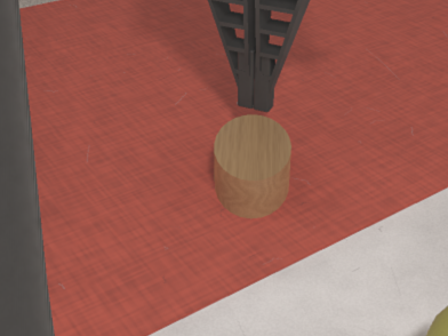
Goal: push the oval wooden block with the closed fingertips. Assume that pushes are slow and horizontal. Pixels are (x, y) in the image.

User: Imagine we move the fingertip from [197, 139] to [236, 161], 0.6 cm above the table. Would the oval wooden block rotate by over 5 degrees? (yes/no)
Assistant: no
